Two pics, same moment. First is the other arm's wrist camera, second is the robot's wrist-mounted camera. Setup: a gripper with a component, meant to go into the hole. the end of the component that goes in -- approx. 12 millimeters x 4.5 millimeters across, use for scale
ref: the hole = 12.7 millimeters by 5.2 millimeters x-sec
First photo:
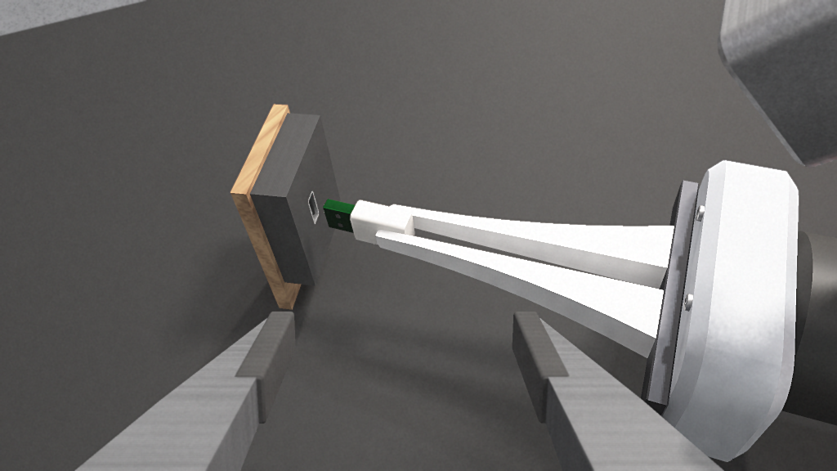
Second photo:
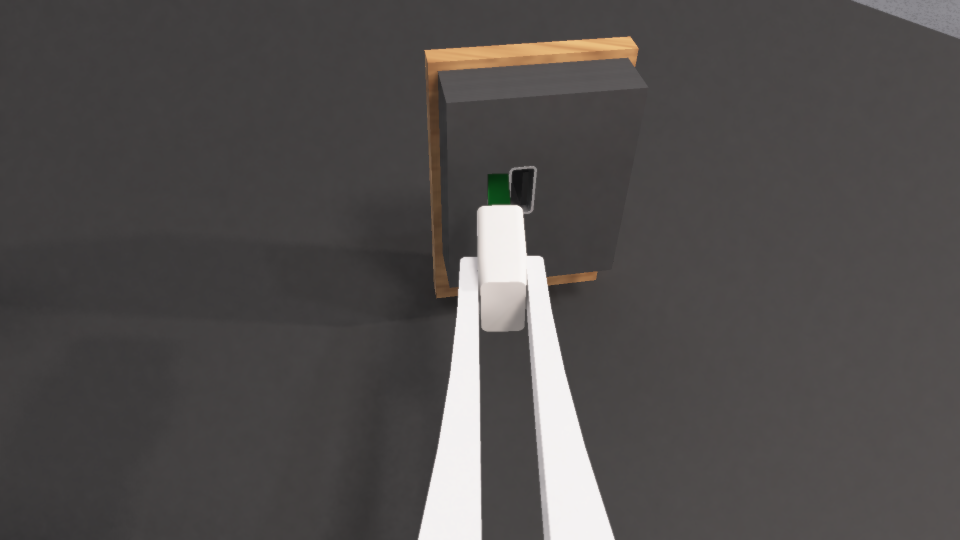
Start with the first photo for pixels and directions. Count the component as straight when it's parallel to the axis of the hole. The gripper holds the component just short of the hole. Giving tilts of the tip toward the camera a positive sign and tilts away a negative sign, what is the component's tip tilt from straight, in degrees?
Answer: -6.2°
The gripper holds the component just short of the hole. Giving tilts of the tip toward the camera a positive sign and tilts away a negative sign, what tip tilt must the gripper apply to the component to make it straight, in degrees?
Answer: +6.2°
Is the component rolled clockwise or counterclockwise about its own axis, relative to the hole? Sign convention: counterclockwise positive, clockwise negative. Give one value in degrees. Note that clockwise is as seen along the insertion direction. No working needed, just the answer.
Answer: 1.9
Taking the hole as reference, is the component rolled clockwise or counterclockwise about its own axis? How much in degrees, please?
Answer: counterclockwise, 1.9°
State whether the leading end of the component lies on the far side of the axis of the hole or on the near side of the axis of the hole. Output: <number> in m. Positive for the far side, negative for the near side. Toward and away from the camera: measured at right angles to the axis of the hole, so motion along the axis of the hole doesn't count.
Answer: -0.0101
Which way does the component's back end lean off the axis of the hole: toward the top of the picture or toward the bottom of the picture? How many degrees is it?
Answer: down, 7.1°
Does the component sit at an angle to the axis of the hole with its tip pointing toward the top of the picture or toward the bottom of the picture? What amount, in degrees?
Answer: up, 7.1°
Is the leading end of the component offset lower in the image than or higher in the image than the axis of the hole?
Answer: lower
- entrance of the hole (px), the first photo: [313, 207]
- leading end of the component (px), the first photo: [327, 213]
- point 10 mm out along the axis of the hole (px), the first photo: [337, 209]
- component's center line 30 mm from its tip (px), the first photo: [402, 230]
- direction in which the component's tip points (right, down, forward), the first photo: [-0.94, -0.22, 0.27]
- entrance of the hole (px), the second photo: [521, 191]
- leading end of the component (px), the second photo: [497, 195]
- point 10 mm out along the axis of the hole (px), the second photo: [531, 218]
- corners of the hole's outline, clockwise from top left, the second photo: [511, 169], [534, 167], [530, 211], [509, 213]
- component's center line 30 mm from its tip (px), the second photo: [502, 295]
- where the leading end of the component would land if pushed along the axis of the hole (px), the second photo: [489, 170]
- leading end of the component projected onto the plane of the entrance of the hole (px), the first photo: [304, 210]
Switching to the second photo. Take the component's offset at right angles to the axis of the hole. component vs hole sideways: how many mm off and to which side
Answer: 5.3 mm, left
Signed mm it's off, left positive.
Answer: 5.3 mm
